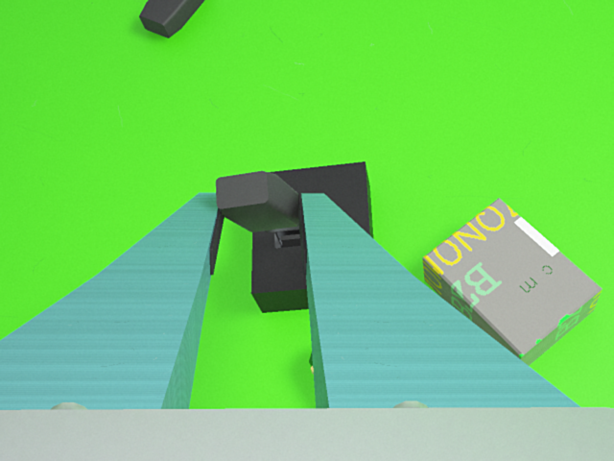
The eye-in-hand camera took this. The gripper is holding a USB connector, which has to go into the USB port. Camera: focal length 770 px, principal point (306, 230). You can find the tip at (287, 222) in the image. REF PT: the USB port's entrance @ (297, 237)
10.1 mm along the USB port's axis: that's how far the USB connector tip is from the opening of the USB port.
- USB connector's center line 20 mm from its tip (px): (264, 206)
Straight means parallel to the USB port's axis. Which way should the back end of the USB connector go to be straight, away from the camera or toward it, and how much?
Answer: Away from the camera, 15.2 degrees.
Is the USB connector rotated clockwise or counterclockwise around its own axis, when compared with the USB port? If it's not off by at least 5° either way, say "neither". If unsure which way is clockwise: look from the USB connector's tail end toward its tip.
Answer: neither
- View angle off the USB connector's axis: 19.6°
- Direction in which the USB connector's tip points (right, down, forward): [0.25, 0.18, 0.95]
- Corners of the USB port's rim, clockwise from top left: (274, 232), (319, 227), (319, 244), (274, 248)
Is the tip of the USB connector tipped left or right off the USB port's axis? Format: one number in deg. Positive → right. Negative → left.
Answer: +10.6
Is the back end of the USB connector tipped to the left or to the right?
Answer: left
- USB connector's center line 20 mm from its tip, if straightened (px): (271, 182)
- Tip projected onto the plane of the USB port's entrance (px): (294, 239)
